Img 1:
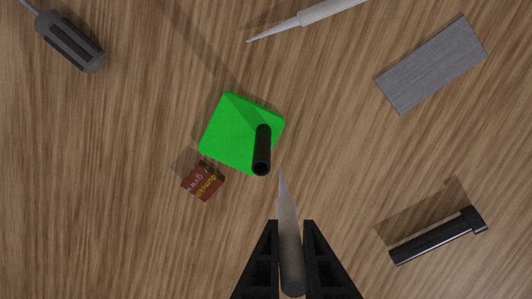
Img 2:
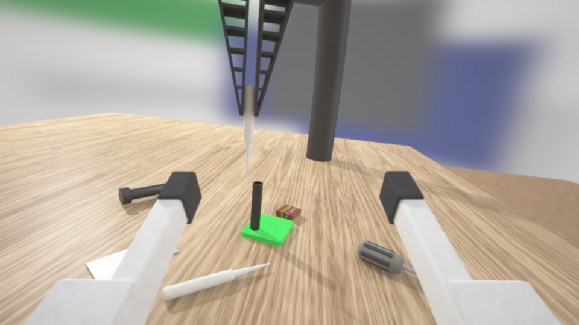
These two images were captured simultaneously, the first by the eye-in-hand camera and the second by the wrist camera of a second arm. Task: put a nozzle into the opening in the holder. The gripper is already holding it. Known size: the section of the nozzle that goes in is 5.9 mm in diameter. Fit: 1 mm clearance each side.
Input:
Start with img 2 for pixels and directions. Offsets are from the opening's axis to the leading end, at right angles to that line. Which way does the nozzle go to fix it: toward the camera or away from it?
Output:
Away from the camera, 6 mm.
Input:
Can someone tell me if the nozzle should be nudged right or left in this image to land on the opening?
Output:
It should be nudged right.
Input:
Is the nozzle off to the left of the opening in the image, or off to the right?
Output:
It's off to the left.
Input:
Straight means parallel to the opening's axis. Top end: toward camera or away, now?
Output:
toward
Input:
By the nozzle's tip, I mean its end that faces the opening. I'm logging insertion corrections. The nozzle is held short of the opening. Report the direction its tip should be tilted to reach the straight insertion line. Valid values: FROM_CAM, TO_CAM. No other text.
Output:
TO_CAM
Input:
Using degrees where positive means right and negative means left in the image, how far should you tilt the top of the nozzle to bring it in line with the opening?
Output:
2.1°
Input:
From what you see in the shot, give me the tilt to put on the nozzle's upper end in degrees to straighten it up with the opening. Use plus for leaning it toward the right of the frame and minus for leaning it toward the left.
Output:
2.1°
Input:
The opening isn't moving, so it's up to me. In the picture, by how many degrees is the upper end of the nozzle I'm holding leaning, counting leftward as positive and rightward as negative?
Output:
2.1°
